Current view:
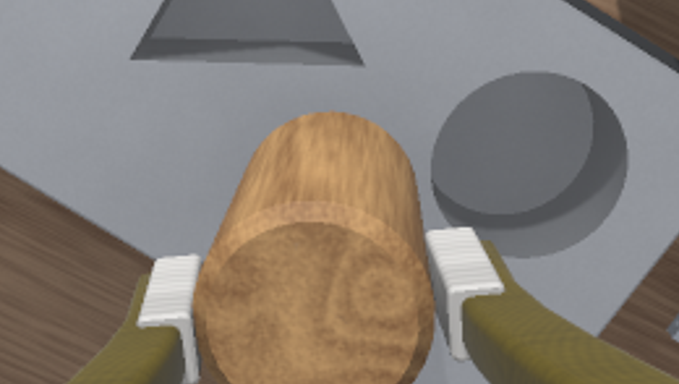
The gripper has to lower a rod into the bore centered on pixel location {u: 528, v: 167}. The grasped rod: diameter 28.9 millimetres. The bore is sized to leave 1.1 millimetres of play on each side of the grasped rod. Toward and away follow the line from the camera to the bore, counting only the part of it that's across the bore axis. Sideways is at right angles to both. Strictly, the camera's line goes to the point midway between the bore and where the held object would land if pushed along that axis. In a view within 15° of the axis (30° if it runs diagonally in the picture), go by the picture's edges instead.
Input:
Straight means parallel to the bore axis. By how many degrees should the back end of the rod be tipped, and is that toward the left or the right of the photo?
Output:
1.8°, toward the right.
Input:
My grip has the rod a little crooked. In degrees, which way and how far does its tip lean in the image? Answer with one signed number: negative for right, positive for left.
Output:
-1.8°
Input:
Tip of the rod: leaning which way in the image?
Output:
Right
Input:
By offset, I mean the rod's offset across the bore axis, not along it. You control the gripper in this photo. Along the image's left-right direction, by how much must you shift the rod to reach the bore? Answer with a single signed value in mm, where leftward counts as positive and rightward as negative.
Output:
-31.7 mm
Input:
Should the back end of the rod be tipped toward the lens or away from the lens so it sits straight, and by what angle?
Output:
Away from the lens, 1.9°
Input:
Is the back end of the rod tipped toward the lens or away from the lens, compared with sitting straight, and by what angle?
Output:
Toward the lens, 1.9°
